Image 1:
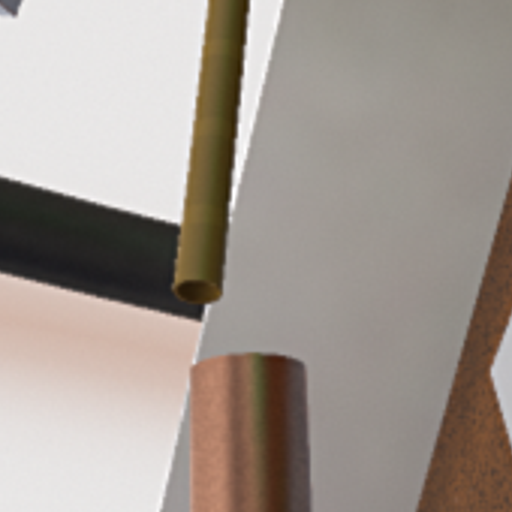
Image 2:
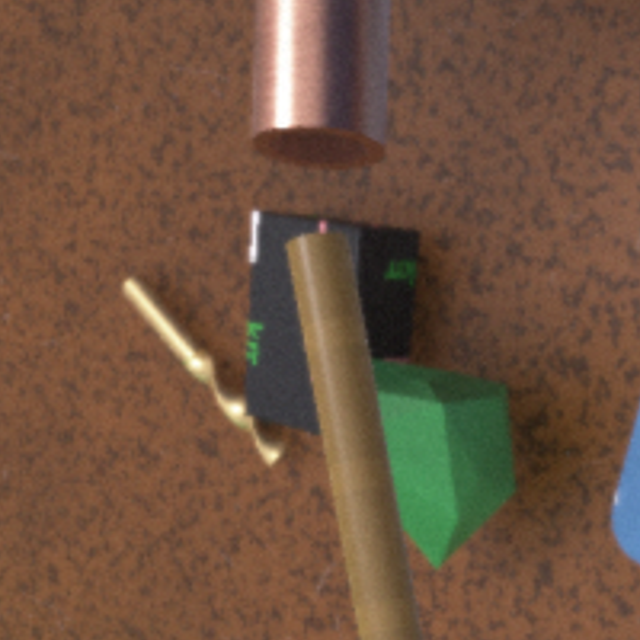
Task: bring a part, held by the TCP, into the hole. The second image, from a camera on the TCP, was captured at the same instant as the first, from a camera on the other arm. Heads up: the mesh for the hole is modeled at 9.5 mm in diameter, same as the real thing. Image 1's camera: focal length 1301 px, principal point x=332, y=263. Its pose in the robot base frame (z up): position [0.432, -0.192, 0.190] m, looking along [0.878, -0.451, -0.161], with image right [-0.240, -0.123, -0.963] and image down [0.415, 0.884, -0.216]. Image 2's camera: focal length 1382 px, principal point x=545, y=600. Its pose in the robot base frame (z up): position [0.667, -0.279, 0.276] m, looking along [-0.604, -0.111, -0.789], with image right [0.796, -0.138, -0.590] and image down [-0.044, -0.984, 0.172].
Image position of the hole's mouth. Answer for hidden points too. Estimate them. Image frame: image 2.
x=319, y=148
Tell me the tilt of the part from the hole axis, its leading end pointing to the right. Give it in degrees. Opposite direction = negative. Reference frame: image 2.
-12
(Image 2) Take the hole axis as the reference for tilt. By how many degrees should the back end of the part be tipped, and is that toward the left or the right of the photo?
12°, toward the left.
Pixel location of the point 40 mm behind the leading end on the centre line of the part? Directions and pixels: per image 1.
x=225, y=37
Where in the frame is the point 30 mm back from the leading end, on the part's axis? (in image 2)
x=376, y=554
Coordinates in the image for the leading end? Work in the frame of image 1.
x=197, y=292
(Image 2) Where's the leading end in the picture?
x=317, y=241
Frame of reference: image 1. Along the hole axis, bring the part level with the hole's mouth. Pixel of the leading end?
x=198, y=381
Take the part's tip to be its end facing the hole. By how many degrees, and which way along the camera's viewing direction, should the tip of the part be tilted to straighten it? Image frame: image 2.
2° toward the camera
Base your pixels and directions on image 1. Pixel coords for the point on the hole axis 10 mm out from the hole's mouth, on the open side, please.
x=246, y=287
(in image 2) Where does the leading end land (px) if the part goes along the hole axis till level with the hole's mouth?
x=320, y=124
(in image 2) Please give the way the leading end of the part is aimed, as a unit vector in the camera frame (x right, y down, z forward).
[-0.18, -0.98, 0.00]
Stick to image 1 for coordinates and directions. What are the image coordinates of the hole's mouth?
x=248, y=370
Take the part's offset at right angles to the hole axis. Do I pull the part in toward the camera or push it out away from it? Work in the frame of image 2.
Push it out away from the camera, 7.1 mm.
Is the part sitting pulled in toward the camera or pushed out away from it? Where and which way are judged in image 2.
Pulled in toward the camera, 7.1 mm.
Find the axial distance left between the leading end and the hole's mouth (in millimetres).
11.0 mm
